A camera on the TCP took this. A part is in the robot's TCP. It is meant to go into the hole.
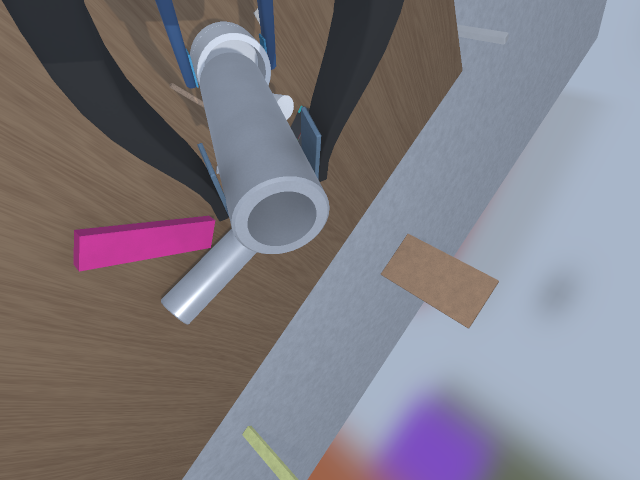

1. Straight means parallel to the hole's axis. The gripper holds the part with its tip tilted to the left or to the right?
The tip is tilted to the right.

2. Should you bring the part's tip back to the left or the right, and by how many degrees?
The left, 6°

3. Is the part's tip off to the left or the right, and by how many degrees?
The right, 6°

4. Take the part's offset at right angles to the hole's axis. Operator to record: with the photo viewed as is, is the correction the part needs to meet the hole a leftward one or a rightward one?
Rightward
